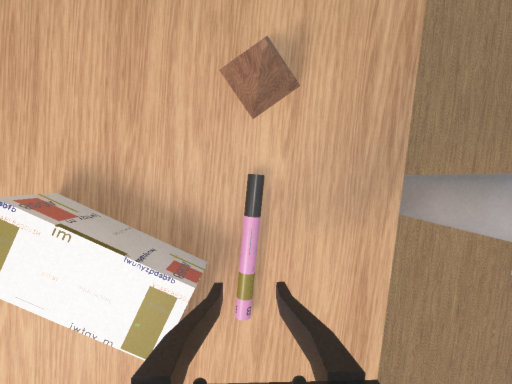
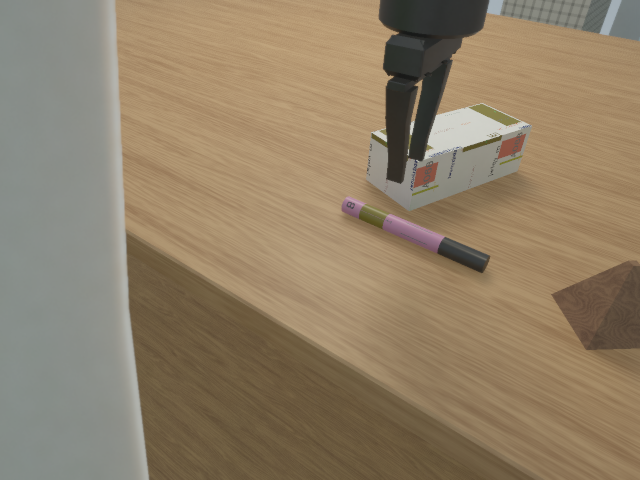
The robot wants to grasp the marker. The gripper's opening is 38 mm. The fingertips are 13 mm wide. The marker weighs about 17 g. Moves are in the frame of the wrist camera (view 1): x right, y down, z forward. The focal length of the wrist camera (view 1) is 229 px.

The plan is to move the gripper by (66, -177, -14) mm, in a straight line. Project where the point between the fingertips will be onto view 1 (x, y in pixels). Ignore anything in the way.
(350, 30)

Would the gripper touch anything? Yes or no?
No

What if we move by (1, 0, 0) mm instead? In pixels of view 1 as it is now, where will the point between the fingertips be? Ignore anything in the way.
(250, 290)
